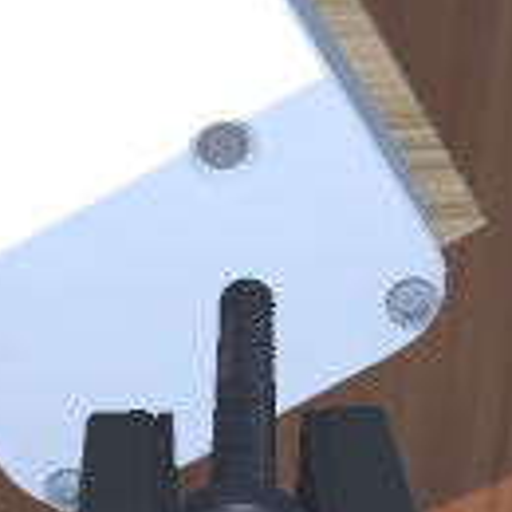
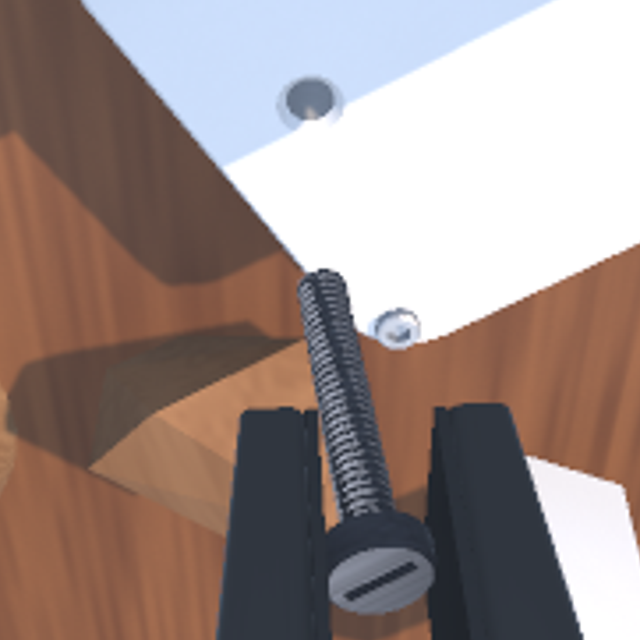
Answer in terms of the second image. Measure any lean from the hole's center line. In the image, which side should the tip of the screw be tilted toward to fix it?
Right
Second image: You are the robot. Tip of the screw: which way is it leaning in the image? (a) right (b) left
b
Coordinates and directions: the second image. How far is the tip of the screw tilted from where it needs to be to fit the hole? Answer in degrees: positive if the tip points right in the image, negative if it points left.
-5.1°
